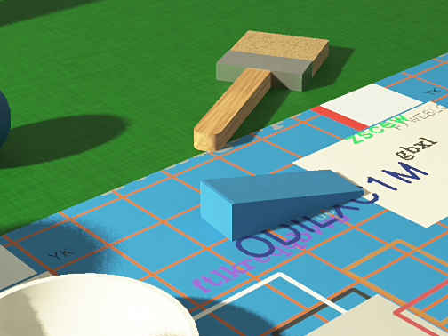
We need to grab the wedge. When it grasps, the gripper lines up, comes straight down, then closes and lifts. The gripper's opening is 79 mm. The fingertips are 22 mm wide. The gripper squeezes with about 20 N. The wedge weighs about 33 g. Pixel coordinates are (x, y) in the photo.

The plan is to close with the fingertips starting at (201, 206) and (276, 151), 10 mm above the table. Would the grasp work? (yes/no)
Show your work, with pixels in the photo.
Way in: a finger hits the wedge at (215, 192).
Answer: no
